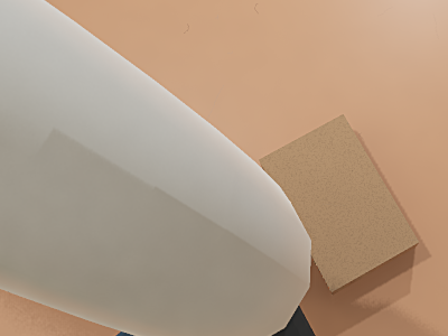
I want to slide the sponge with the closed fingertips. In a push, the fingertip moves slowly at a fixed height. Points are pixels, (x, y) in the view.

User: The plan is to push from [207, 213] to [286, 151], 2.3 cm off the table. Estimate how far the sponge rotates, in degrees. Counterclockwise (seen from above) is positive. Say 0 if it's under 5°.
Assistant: -17
